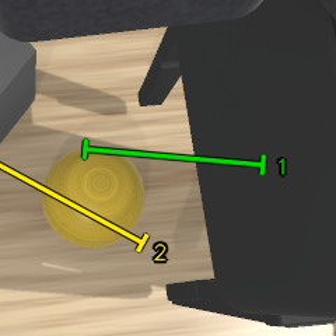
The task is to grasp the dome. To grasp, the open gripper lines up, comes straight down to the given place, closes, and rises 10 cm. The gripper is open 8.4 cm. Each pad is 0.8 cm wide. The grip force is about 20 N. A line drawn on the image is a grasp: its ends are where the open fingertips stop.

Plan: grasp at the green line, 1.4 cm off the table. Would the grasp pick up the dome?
No
